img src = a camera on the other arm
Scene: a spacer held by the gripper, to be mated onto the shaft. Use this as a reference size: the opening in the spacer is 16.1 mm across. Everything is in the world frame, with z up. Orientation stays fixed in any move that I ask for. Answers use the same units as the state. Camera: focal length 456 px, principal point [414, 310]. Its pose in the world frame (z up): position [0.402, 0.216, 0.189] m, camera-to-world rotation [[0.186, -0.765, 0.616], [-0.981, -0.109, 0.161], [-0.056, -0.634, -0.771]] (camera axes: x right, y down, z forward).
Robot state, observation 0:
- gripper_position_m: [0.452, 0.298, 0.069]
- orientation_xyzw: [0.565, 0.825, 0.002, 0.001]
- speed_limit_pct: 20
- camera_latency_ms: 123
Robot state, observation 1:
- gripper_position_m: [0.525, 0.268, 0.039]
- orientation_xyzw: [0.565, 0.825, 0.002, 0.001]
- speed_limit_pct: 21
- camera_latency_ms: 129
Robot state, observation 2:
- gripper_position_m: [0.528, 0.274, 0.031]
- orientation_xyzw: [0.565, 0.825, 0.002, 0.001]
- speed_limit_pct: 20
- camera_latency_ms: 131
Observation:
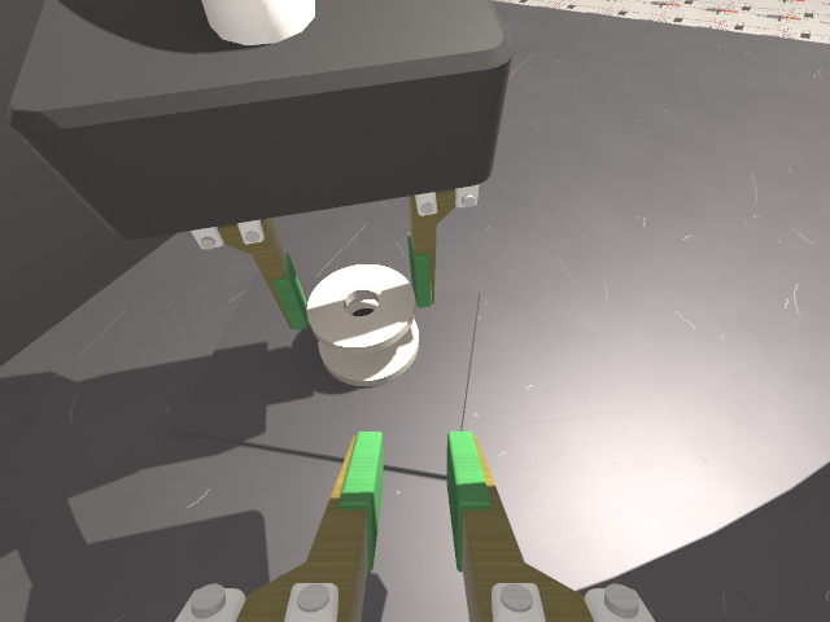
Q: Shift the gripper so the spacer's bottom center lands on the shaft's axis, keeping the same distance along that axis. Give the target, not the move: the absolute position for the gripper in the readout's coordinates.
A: [0.526, 0.273, 0.031]
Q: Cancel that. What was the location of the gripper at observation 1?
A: [0.525, 0.268, 0.039]
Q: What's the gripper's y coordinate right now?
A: 0.274
